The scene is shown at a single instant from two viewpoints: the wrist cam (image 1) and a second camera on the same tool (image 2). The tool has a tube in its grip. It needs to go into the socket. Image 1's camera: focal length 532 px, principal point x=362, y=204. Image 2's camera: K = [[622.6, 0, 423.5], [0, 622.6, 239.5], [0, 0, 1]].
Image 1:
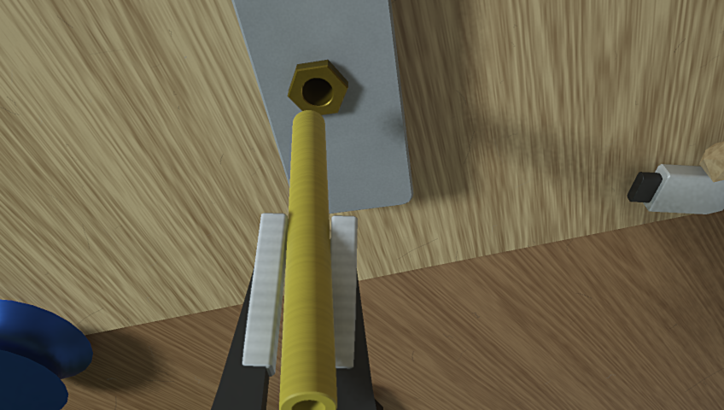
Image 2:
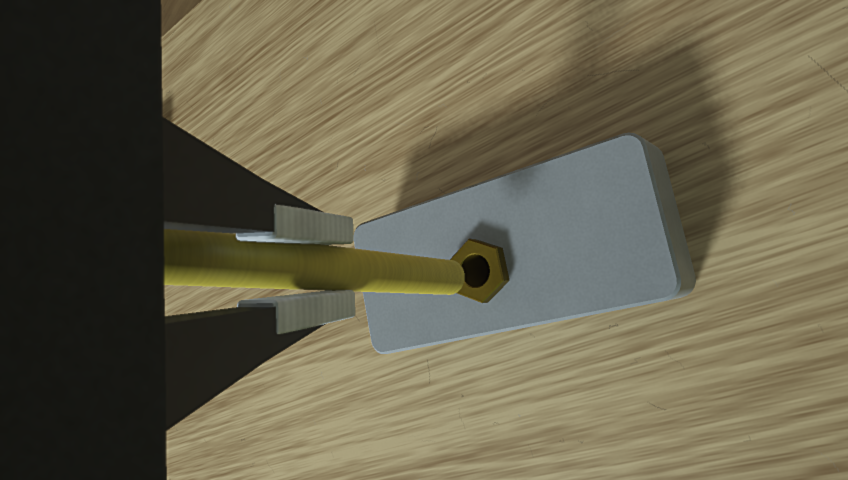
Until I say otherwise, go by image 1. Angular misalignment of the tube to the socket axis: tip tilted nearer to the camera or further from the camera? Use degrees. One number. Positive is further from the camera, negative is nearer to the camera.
+1.4
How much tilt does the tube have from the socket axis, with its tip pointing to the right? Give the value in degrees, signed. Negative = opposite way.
-3.2
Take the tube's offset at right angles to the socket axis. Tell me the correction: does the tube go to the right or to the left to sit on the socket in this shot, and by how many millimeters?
To the right, 1.5 millimeters
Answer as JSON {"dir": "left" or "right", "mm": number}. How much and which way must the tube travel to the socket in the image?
{"dir": "right", "mm": 1.5}
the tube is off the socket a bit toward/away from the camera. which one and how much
away, 1.5 mm
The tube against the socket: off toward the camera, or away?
away
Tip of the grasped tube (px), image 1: x=308, y=124
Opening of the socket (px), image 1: x=317, y=92
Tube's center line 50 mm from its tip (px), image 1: x=308, y=247
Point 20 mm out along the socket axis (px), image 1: x=314, y=127
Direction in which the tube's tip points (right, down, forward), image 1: [-0.08, -0.63, 0.77]
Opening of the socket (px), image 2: x=474, y=270
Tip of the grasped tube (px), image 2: x=449, y=277
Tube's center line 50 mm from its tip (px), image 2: x=314, y=266
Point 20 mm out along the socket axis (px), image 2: x=437, y=271
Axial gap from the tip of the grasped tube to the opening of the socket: 16.1 mm
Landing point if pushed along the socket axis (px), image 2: x=479, y=276
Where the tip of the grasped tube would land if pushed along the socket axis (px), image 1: x=312, y=96
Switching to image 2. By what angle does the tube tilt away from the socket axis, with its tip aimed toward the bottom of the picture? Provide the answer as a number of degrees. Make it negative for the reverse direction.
+3.3
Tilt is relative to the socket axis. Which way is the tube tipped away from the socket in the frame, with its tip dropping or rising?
dropping
